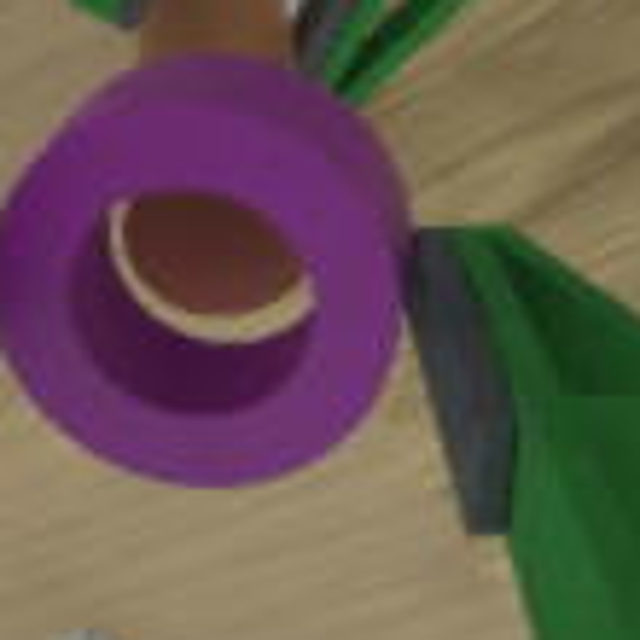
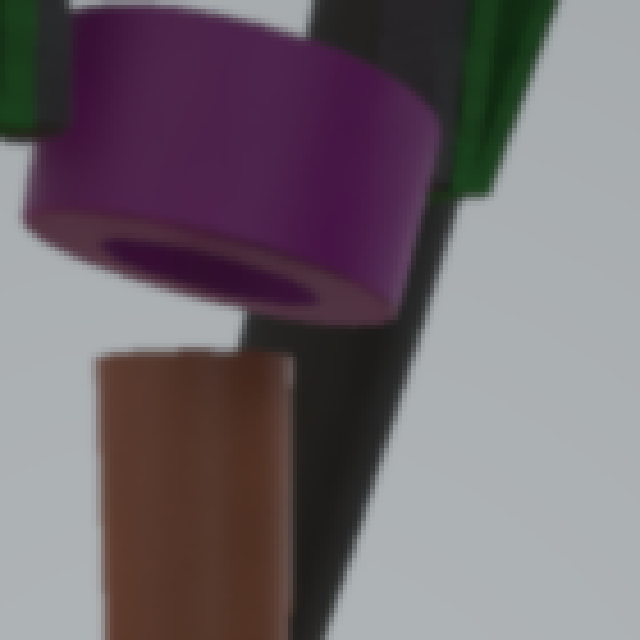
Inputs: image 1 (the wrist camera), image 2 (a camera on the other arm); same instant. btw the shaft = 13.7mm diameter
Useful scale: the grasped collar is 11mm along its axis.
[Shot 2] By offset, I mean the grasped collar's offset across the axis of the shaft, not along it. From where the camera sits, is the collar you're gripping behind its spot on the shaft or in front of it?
In front
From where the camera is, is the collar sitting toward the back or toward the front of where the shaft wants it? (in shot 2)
front
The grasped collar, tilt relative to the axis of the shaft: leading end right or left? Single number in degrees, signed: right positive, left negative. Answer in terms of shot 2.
-13
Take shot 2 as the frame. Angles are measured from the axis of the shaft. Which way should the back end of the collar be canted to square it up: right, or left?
It should be canted left.
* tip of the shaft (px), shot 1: (221, 233)
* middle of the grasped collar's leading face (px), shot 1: (221, 238)
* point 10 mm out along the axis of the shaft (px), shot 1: (224, 307)
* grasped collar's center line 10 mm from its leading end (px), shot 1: (192, 300)
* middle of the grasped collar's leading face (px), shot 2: (210, 274)
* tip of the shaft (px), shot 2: (193, 359)
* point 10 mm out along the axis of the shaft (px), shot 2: (191, 197)
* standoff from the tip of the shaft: 5.0 mm
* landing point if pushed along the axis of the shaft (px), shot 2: (210, 356)
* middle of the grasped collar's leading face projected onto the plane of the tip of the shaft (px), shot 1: (220, 203)
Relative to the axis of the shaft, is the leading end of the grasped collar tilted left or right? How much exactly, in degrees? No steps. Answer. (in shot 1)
11° right
